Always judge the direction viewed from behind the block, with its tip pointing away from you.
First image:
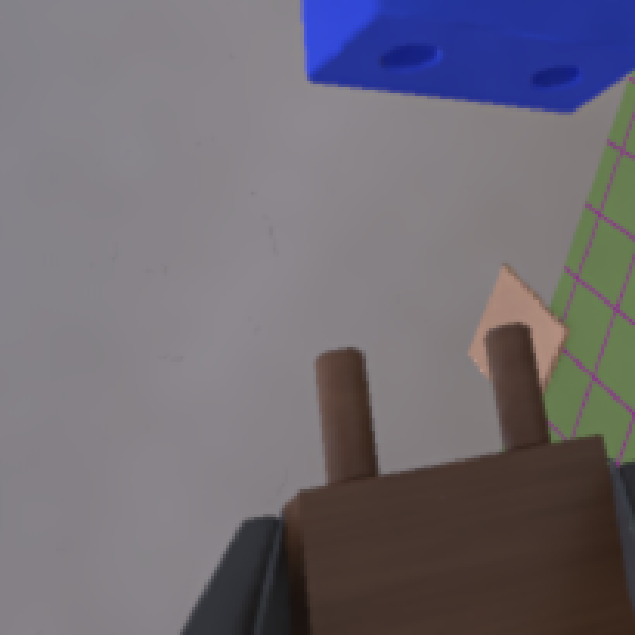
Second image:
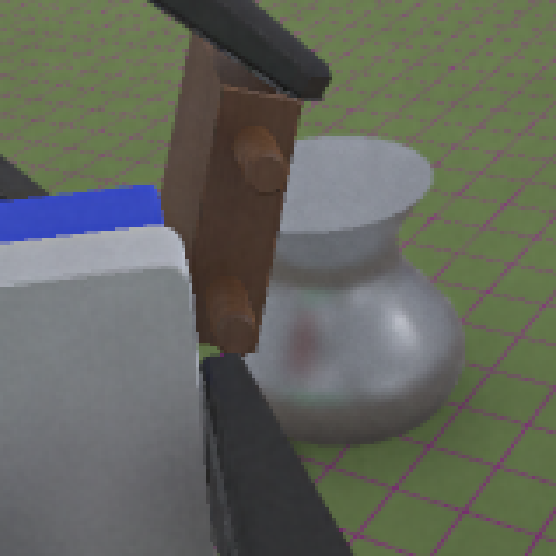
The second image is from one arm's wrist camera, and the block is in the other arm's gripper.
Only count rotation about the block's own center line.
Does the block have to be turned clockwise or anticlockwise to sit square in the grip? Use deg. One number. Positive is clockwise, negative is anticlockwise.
-17
